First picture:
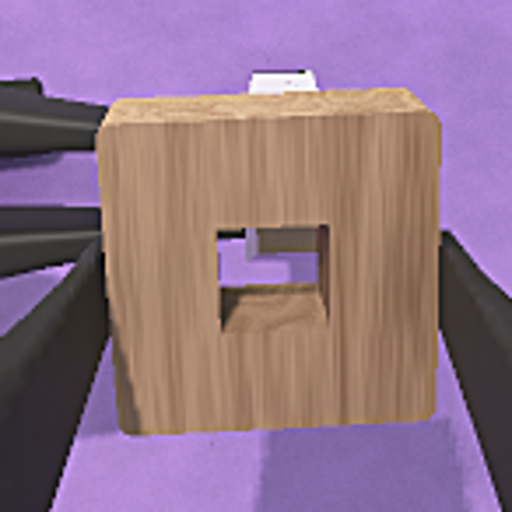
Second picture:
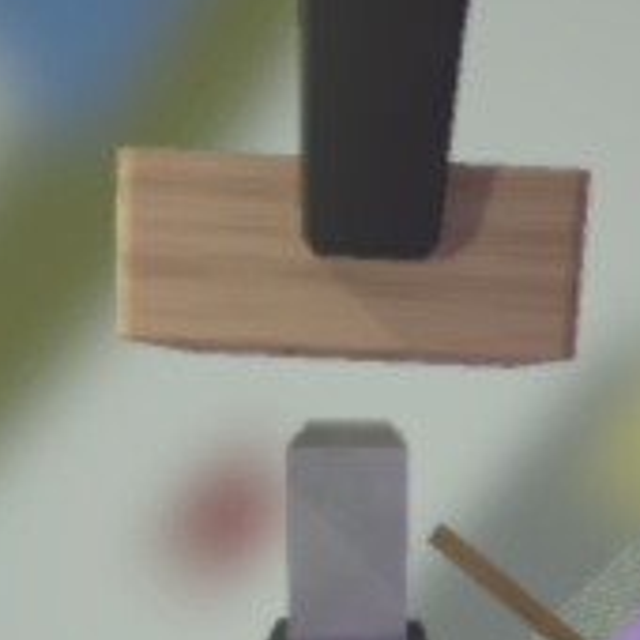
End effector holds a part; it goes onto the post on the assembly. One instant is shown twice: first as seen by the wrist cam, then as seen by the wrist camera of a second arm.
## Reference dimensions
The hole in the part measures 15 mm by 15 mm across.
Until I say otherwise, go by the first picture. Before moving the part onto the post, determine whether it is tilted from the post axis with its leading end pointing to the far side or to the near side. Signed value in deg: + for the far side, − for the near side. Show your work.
If it were straight, the part would be seen about 17° from end-on
It's seen about 19° from end-on
Its tail end leans 19 - 17 = 2° to the far side, so its leading end points to the near side
Answer: -2
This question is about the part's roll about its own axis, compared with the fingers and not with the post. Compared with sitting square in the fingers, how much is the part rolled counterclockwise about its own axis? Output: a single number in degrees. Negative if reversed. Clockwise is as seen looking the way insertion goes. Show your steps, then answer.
Across its leading end, its midline runs from x=119, y=244 to x=413, y=231
Square in the fingers, that would run from x=119, y=244 to x=413, y=230
So it's rolled about 0°
Answer: 0
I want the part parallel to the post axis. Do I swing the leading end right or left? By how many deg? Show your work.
Leading end at x=267, y=237
10 mm back along its center line: x=270, y=261
If it were straight, that would be at x=266, y=257
The difference has a component of 4.5 px right
At about 7.06 px/mm, that's 4.5 / 7.06 = 0.6 mm
Its tail end leans asin(0.6 / 10) = 3° that way, so its leading end points left
Answer: 3° right
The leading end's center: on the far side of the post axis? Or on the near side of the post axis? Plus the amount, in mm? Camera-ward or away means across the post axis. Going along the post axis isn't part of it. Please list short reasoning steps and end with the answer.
The first picture: leading end at x=267, y=237, post at x=288, y=222
The second picture: leading end at x=347, y=355, post at x=347, y=423
Let g be the gap along the axis, d the offset away from the first picture's camera, and s the offset to the right in the first picture
s ≈ -3.3 mm
In the first picture it looks 2.2 mm out along the axis: 0.27 g + 0.96 d + 0.04 s = 2.2
In the second picture it looks 7.9 mm out along the axis: 1.0 g + 0.1 s = 7.9
Solving: g = 8.2 mm, d = 0.1 mm
Answer: 0.1 mm to the far side
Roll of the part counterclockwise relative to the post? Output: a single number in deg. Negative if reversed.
0
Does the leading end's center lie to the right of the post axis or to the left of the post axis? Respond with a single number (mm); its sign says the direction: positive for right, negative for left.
-3.3
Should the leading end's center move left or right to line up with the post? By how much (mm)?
3.3 mm right
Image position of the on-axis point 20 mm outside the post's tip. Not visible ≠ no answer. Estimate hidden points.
x=290, y=260
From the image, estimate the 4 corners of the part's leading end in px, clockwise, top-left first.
x=108, y=98, x=414, y=86, x=412, y=364, x=129, y=379
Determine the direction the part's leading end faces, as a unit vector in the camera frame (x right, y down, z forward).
[-0.04, -0.26, 0.96]
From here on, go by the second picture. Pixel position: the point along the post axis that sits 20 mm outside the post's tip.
x=347, y=252
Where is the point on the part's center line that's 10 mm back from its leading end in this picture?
x=352, y=267
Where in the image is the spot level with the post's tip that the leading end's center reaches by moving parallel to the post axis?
x=347, y=426
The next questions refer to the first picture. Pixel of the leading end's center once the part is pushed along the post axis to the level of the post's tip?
x=267, y=223
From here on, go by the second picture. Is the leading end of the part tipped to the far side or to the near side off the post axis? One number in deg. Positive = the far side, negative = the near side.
-4
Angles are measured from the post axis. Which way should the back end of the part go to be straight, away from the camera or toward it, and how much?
Toward the camera, 4 degrees.
